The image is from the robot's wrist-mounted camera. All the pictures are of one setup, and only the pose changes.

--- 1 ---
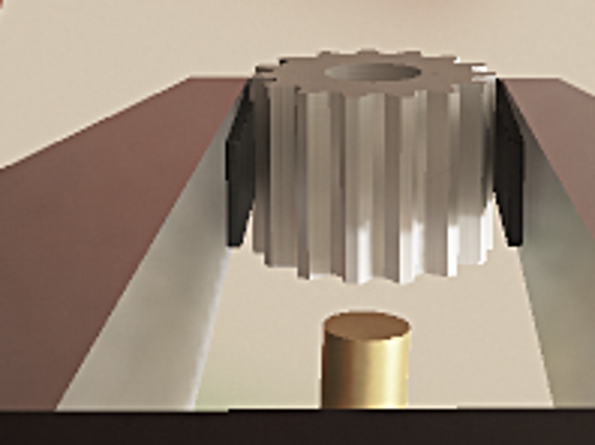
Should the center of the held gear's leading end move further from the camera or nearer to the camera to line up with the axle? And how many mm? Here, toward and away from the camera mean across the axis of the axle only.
Nearer, 4.1 mm
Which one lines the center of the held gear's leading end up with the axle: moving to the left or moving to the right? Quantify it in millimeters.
Left, 0.3 mm
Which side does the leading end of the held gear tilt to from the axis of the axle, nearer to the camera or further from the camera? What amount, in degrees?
Further, 1 degree
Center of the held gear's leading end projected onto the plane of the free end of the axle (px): (369, 314)
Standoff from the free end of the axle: 8.5 mm

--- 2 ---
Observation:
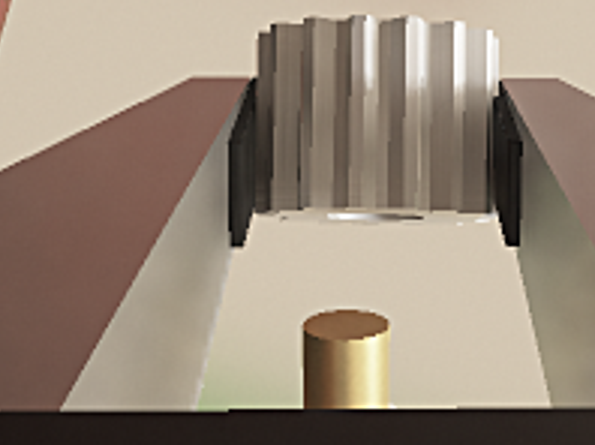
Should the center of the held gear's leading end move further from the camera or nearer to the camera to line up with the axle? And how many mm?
Nearer, 0.1 mm
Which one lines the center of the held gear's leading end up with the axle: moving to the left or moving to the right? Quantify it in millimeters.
Left, 3.4 mm
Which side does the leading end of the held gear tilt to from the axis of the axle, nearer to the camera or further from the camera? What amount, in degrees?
Nearer, 21 degrees
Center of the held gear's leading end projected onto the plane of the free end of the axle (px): (375, 324)
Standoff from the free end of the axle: 13.1 mm

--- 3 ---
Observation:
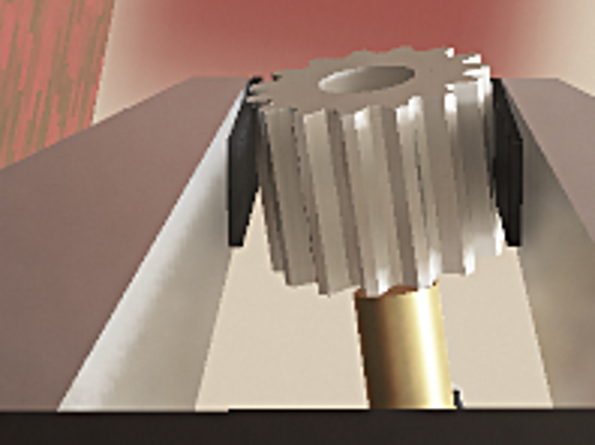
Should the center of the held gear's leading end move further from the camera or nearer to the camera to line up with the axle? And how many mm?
Nearer, 0.1 mm
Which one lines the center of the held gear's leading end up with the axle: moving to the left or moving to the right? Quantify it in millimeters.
0.0 mm
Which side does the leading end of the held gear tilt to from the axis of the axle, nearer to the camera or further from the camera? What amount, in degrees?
Further, 12 degrees
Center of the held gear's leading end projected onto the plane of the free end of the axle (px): (395, 287)
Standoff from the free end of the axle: 4.8 mm

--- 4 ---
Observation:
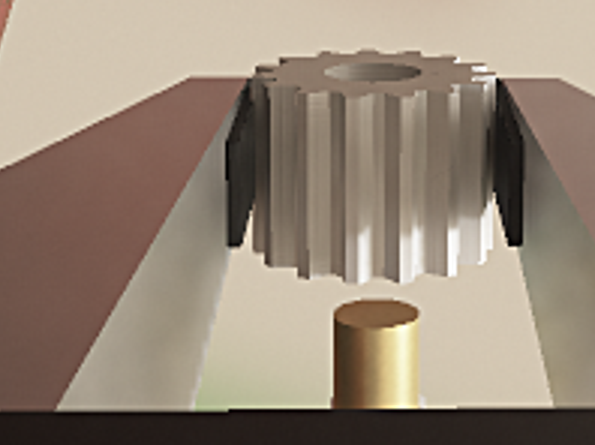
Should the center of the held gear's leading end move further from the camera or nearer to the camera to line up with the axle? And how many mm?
Nearer, 2.2 mm
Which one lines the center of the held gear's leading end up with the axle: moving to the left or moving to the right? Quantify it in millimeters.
Right, 0.4 mm
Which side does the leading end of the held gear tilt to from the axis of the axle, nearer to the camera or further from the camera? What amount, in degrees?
0 degrees
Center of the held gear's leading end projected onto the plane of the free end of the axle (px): (372, 307)
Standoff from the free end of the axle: 7.6 mm

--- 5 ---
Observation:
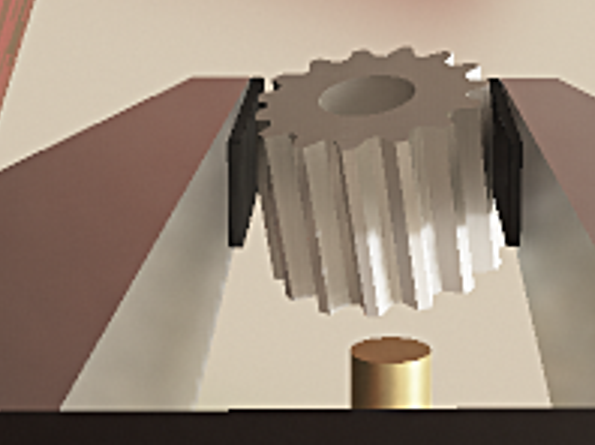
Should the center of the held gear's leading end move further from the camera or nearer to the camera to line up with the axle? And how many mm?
Further, 7.2 mm
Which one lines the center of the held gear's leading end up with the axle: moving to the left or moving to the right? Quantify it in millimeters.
Right, 0.2 mm
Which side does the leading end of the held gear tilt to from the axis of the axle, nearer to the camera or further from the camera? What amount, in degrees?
Further, 14 degrees
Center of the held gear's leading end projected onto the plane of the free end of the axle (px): (389, 369)
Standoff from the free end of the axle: 14.6 mm
